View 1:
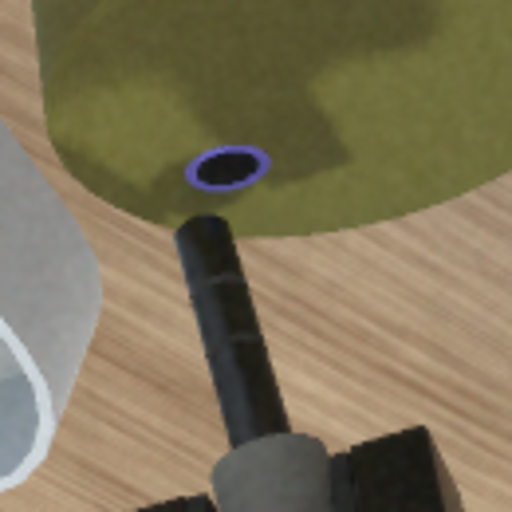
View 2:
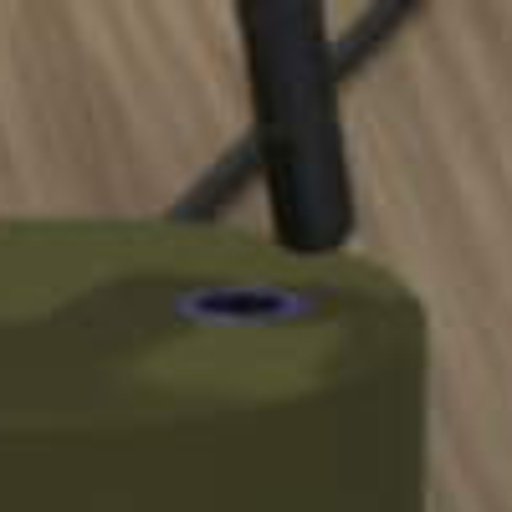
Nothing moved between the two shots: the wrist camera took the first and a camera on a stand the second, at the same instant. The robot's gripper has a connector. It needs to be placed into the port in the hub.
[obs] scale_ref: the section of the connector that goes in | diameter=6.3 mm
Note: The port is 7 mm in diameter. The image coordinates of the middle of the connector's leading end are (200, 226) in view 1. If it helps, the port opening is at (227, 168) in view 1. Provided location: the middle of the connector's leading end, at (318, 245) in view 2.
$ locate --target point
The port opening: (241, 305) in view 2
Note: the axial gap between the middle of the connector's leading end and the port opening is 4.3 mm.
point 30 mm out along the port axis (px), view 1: (275, 425)
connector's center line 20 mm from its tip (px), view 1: (243, 378)
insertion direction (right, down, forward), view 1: [-0.15, -0.87, 0.48]
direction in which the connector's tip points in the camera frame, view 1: [-0.22, -0.77, 0.59]
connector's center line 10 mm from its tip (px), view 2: (296, 110)
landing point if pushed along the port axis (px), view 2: (318, 302)
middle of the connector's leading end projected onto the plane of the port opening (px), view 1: (194, 193)
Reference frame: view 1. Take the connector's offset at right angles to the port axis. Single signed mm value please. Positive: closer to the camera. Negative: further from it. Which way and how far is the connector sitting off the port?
-4.1
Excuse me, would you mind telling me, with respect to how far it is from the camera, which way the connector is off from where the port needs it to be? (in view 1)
Too far from the camera
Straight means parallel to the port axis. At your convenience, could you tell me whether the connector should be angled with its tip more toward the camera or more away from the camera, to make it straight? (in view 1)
Toward
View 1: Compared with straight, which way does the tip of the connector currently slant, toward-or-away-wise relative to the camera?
Away from the camera
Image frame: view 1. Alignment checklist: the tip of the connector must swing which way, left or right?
right
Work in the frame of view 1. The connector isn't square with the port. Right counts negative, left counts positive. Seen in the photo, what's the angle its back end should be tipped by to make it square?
5°
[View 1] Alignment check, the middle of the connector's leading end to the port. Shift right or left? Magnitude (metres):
0.0041 m right
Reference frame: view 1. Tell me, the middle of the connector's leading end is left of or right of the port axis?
left
